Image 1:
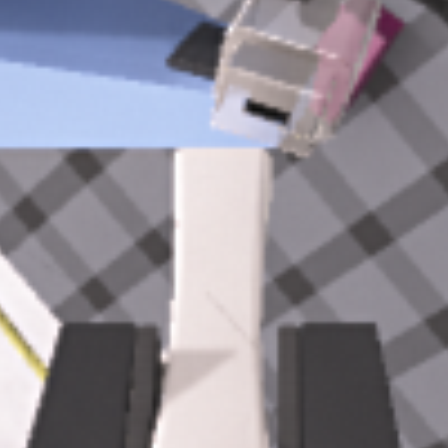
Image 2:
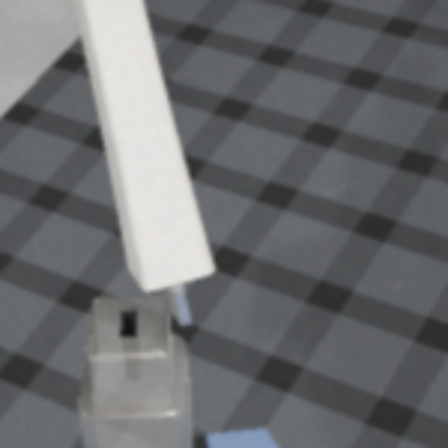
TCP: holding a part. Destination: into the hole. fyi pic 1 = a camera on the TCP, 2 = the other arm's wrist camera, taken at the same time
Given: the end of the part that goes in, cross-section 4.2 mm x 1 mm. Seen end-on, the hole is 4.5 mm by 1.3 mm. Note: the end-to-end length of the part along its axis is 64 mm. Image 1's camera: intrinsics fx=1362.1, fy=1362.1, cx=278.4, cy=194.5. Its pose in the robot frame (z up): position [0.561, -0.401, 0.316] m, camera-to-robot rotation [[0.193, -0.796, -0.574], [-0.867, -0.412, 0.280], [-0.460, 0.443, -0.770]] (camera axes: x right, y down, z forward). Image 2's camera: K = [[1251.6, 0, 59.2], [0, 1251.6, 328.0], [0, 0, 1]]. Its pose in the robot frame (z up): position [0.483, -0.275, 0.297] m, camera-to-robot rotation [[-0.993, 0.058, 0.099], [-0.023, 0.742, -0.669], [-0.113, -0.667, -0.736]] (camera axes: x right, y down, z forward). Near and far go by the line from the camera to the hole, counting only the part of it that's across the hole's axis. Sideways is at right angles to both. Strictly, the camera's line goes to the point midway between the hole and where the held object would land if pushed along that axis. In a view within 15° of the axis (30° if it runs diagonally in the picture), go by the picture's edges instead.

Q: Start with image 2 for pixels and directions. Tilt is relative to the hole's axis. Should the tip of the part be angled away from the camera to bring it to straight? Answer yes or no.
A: yes
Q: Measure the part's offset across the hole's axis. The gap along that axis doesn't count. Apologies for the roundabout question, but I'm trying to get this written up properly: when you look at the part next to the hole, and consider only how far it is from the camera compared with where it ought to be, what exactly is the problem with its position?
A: It's too close to the camera
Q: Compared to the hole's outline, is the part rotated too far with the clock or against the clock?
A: against
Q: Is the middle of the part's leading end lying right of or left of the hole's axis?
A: right
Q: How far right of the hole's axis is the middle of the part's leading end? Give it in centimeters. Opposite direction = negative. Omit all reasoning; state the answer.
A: 0.5
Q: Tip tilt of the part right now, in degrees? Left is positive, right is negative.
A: -8°
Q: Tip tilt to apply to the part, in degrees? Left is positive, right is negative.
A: +8°
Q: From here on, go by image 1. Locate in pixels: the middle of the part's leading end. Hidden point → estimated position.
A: [223, 157]
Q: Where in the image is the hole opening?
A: [266, 113]
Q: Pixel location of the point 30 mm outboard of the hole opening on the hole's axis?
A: [182, 281]
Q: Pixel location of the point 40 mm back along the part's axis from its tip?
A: [215, 378]
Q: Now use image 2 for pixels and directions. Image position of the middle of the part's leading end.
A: [182, 318]
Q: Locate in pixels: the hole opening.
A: [128, 323]
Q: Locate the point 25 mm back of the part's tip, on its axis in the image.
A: [121, 58]
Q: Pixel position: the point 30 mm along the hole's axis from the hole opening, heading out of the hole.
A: [99, 30]
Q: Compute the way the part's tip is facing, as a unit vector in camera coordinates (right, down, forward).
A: [0.25, 0.91, 0.33]
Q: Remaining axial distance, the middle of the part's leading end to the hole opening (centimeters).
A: 0.2 cm
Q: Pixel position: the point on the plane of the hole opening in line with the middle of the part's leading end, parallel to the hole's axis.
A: [183, 337]
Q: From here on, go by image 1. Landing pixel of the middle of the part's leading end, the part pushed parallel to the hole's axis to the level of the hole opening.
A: [229, 146]
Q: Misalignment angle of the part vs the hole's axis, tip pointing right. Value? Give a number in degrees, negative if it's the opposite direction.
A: -11
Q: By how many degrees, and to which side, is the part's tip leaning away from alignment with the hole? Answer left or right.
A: 11 degrees, left
